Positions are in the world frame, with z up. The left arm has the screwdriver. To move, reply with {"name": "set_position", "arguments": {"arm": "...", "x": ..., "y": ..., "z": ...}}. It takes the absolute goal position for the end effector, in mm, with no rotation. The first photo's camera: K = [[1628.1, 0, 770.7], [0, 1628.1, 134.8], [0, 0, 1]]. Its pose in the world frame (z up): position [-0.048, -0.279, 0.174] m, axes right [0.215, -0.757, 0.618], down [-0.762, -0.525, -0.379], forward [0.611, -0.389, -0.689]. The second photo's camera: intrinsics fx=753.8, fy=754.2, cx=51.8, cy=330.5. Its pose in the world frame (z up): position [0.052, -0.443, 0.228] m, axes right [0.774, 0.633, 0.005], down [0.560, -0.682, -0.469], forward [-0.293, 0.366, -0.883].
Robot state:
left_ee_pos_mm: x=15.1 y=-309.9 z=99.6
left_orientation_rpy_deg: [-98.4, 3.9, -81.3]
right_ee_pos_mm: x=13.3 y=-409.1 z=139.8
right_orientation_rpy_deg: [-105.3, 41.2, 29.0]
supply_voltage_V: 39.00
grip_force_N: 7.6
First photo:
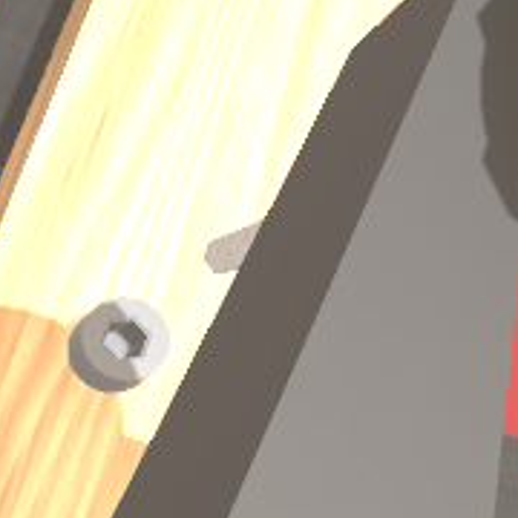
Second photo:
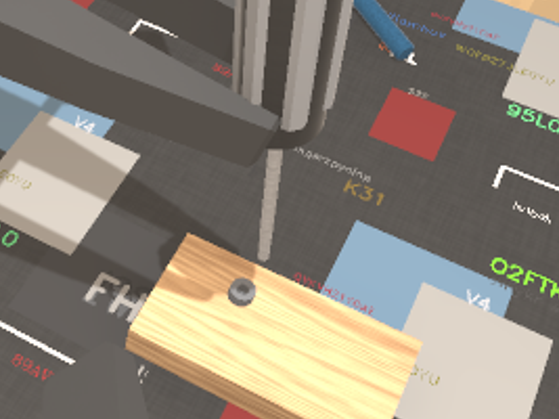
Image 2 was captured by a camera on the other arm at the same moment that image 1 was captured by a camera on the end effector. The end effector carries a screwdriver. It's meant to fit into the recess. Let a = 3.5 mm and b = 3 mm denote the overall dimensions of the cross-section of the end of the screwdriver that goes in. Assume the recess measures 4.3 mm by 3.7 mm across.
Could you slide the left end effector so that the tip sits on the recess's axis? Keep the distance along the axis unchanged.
{"name": "set_position", "arguments": {"arm": "left", "x": 13.4, "y": -309.4, "z": 99.6}}

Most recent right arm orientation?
[-105.3, 41.2, 29.0]
